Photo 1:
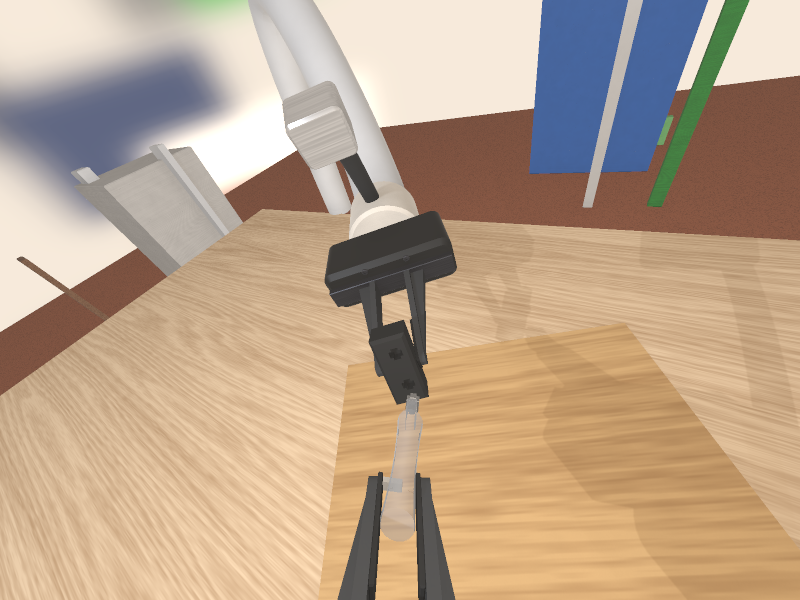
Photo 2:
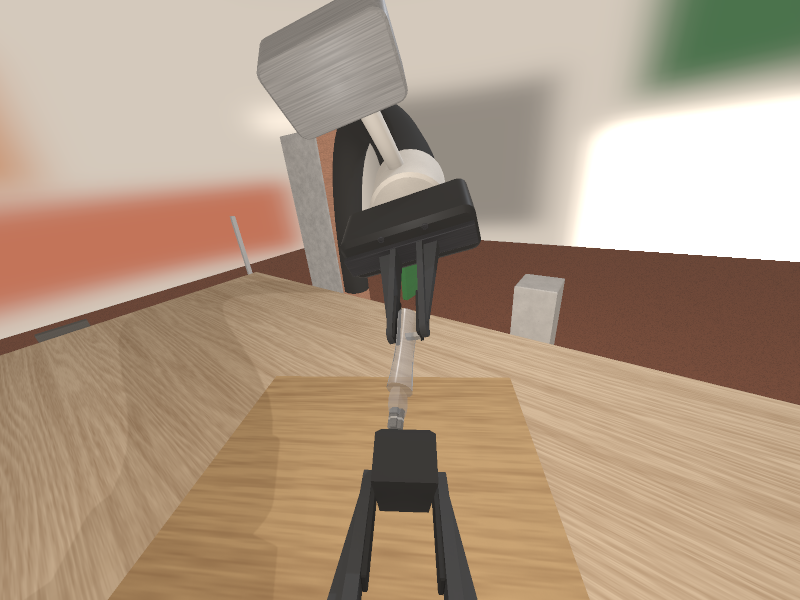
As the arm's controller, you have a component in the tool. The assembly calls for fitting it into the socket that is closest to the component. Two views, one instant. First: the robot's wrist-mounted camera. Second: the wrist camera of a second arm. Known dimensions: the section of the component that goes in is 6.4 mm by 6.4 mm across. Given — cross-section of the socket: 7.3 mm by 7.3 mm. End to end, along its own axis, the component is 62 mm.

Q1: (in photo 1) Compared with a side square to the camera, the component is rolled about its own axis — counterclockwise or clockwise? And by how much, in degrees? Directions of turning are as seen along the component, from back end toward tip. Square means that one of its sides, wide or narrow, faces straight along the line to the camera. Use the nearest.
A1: 4° counterclockwise
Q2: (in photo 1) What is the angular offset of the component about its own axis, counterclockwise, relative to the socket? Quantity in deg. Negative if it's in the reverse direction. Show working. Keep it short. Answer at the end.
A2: Across its tip, its midline runs from [407, 397] to [419, 398]
Matched to the socket, that would run from [407, 399] to [419, 396]
So it's rolled about 20° clockwise
Answer: -20
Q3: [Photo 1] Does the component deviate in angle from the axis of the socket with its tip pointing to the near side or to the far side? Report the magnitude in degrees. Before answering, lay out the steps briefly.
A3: Tip at [413, 397]
50 mm back along its center line: [401, 488]
If it were straight, that would be at [416, 494]
The difference has a component of 4.5 px to the near side
At about 1.72 px/mm, that's 4.5 / 1.72 = 2.6 mm
Its back end leans asin(2.6 / 50) = 3° that way, so its tip points to the far side
Answer: 3° to the far side
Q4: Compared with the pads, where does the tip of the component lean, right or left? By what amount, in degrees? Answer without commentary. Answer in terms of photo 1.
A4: 6° right
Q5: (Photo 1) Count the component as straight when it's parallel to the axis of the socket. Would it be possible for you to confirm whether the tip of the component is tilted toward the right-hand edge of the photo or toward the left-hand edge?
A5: It is tilted toward the right-hand edge.
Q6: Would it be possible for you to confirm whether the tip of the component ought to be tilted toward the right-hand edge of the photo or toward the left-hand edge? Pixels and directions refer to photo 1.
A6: It ought to be tilted toward the left-hand edge.
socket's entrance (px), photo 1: [408, 384]
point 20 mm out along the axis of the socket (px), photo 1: [408, 411]
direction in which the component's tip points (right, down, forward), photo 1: [0.13, -0.36, 0.92]
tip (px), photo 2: [395, 428]
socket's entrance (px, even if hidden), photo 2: [400, 458]
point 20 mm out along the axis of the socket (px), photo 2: [401, 411]
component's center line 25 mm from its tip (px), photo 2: [401, 376]
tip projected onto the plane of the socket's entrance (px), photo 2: [393, 457]
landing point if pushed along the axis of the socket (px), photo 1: [412, 383]
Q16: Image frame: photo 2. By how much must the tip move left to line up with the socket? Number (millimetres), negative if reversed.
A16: -2.6
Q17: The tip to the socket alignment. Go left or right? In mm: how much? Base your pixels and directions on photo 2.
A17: 2.6 mm right
